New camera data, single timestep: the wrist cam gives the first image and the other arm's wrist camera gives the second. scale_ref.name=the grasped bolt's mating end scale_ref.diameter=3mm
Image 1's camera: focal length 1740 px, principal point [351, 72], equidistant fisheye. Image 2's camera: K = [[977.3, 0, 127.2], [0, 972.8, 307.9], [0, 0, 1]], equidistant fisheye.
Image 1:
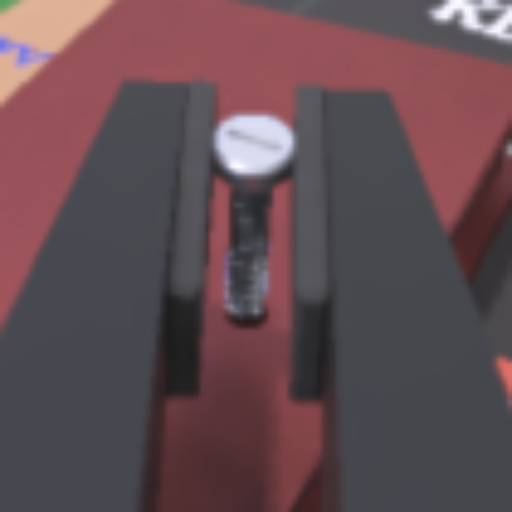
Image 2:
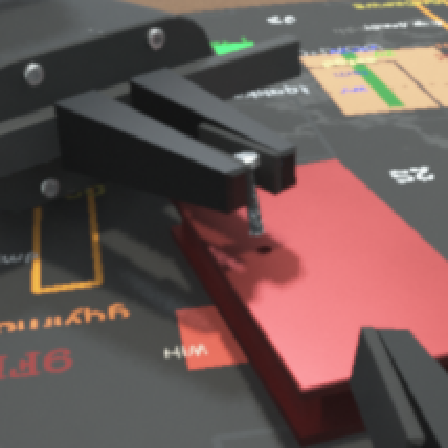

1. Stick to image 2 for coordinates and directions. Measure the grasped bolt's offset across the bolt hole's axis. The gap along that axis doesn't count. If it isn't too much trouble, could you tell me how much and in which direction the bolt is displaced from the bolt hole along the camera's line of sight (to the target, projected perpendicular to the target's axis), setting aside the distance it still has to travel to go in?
1.7 mm away from the camera
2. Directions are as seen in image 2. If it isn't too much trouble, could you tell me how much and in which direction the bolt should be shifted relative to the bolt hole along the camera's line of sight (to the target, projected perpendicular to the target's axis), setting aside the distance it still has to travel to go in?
1.7 mm toward the camera
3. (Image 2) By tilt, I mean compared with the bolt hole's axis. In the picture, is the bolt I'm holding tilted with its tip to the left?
No
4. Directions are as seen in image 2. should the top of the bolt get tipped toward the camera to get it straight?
yes
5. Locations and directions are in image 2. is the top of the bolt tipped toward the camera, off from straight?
no
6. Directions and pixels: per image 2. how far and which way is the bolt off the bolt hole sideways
1.3 mm left
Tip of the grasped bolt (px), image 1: [246, 302]
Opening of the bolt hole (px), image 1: [247, 315]
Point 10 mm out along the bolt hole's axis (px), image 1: [251, 207]
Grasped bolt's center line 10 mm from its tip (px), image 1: [250, 207]
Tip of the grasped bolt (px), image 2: [257, 233]
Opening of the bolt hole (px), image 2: [264, 249]
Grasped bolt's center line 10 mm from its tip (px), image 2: [249, 187]
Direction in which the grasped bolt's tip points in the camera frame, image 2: [0.21, 0.90, 0.38]
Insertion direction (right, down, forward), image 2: [0.10, 0.85, 0.52]
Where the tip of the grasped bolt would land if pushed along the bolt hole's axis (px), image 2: [257, 246]
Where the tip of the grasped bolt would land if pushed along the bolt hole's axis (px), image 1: [244, 333]
